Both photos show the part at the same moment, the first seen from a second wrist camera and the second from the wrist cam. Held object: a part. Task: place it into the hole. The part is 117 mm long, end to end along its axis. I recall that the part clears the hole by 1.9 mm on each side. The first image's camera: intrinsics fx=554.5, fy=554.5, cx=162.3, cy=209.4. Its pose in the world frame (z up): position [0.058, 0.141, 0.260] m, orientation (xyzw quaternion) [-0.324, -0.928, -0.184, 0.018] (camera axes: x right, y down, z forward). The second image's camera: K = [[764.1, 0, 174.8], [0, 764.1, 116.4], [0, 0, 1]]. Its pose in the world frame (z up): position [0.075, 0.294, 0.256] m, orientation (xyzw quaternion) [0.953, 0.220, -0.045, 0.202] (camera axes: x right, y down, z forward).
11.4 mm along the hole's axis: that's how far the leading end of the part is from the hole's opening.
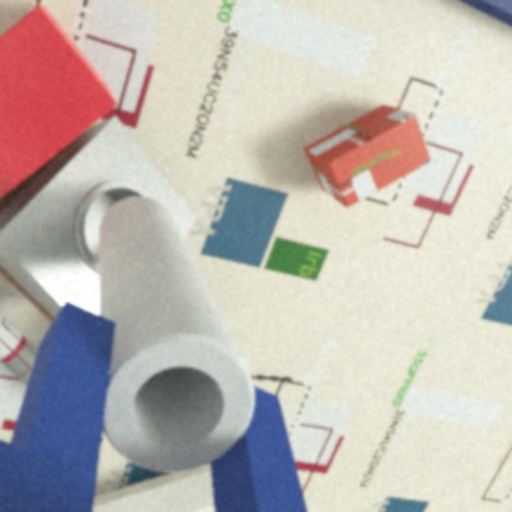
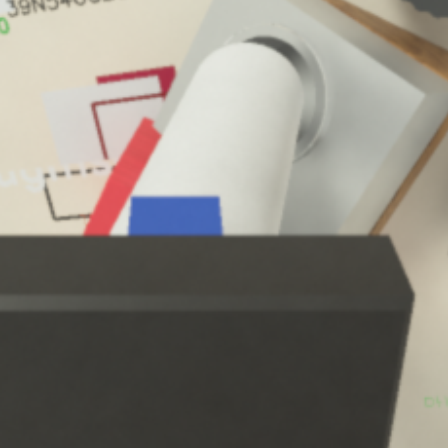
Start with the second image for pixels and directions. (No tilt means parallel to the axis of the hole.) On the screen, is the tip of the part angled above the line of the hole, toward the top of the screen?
Yes

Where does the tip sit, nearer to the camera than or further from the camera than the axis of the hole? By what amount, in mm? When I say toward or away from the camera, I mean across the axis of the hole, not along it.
Nearer, 2.4 mm

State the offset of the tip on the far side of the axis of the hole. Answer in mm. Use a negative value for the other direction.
-2.4

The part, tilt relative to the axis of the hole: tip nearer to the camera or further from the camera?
Further

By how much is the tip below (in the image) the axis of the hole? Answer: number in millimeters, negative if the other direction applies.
-0.4

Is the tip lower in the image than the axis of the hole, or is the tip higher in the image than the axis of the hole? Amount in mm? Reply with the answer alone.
Higher, 0.4 mm
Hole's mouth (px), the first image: [123, 229]
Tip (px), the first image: [137, 234]
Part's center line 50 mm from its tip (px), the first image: [148, 281]
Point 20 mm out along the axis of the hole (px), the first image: [149, 227]
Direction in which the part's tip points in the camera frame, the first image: [-0.11, -0.25, 0.96]
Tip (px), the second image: [247, 95]
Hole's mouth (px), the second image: [263, 95]
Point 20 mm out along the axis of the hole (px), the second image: [222, 98]
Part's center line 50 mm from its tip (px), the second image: [214, 186]
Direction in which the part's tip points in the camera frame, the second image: [0.23, -0.43, 0.87]
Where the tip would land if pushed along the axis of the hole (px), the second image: [269, 94]
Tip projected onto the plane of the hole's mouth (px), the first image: [123, 235]
